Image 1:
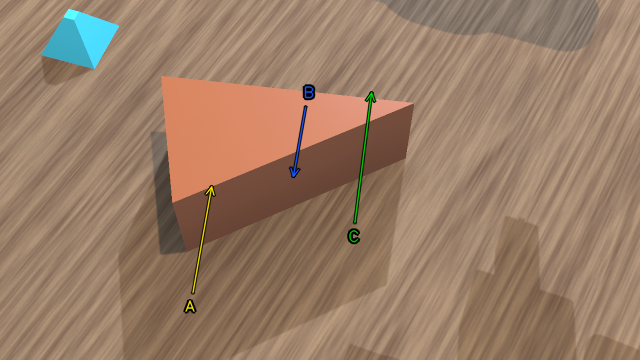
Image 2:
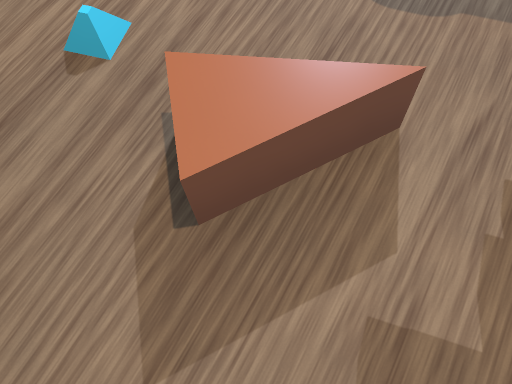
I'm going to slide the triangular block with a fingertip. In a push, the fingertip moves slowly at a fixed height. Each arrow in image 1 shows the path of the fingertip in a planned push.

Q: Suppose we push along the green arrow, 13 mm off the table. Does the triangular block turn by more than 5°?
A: Yes
